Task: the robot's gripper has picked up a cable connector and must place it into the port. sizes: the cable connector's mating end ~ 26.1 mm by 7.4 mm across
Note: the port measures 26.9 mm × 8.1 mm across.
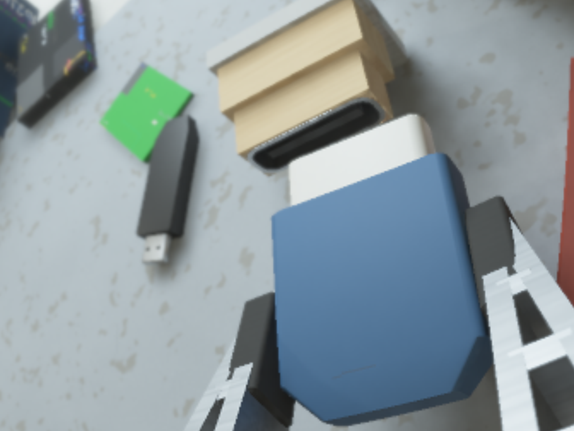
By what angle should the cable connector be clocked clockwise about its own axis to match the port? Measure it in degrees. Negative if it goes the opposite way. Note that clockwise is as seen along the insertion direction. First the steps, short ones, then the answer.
Across its tip, its midline runs from x=294, y=173 to x=426, y=121
Matched to the port, that would run from x=295, y=173 to x=425, y=120
So it's rolled about 1° clockwise
So: -1

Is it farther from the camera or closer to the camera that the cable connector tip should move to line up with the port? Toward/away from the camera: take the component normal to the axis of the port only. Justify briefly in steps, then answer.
Tip at x=358, y=148, port at x=315, y=137
Gap along the axis ≈ 9.7 mm
Pushed straight in, it lands at x=348, y=106
Its miss has a component of 23.7 px closer to the camera
Scale that way ≈ 3.25 px/mm
Offset = 23.7 / 3.25 = 7.3 mm
So: farther

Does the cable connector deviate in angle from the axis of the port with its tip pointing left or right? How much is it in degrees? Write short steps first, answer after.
Tip at x=358, y=148
30 mm back along its center line: x=380, y=307
If it were straight, that would be at x=395, y=306
The difference has a component of 14.5 px left
At about 6.63 px/mm, that's 14.5 / 6.63 = 2.2 mm
Its rear end leans asin(2.2 / 30) = 4° that way, so its tip points right
So: 4° right

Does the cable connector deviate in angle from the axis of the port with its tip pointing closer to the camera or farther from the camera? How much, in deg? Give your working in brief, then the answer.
Tip at x=358, y=148
30 mm back along its center line: x=380, y=307
If it were straight, that would be at x=395, y=306
The difference has a component of 0.8 px closer to the camera
At about 2.33 px/mm, that's 0.8 / 2.33 = 0.3 mm
Its rear end leans asin(0.3 / 30) = 1° that way, so its tip points farther from the camera
So: 1° farther
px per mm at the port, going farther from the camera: 3.1
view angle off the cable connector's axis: 54°
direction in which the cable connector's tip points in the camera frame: [-0.12, -0.76, 0.64]
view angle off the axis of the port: 53°
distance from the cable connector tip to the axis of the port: 10.4 mm
